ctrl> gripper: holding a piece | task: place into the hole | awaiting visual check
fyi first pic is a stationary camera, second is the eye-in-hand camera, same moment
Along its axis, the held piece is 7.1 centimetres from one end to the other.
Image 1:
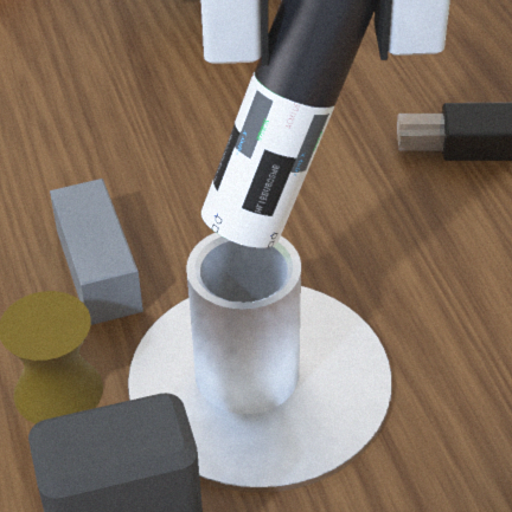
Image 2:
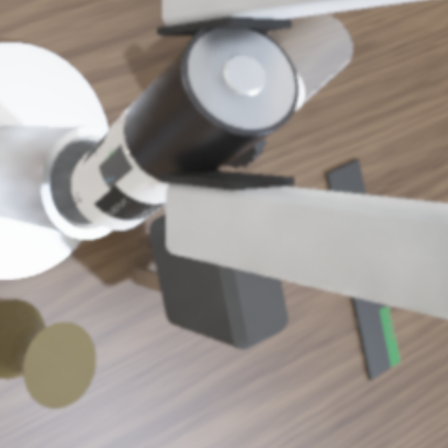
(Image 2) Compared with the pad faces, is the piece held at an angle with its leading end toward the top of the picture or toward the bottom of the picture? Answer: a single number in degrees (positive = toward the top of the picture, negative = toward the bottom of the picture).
-21
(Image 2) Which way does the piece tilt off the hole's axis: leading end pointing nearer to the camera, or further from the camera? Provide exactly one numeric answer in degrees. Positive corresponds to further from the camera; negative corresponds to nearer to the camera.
+20
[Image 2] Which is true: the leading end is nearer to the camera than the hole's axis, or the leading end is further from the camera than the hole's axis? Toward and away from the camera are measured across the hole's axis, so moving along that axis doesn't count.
nearer
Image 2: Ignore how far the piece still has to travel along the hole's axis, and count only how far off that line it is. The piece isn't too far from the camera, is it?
No, it isn't.
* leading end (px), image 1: [240, 226]
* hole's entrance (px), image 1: [243, 266]
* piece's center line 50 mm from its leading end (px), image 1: [310, 47]
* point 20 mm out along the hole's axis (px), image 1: [242, 210]
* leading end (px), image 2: [111, 189]
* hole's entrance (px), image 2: [89, 182]
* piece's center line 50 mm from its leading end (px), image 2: [193, 118]
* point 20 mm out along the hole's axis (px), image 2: [136, 188]
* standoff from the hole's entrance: 12.7 mm
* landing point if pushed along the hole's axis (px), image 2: [82, 185]
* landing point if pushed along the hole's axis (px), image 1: [241, 260]
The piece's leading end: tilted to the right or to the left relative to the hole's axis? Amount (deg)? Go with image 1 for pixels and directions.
left, 21 degrees
